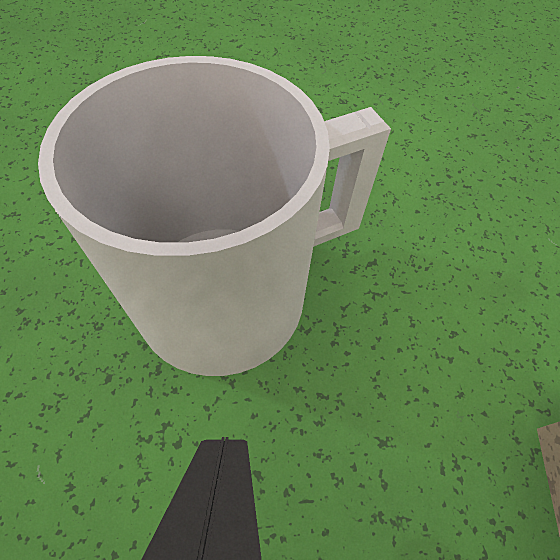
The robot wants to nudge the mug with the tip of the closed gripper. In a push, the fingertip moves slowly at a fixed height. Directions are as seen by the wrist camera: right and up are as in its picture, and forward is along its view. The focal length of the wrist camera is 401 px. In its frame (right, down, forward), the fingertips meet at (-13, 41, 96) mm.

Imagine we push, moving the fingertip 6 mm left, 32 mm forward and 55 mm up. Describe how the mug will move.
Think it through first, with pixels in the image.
The push goes from (225, 451) to (218, 237).
In the image, it goes mostly up.
The center of mass is at (226, 241). Projected to the push's height, it's at (221, 208).
The push's line passes through the center of mass.
Pushing up, through the center of mass, slides it with almost no turn.
Answer: It slides along with almost no turn.
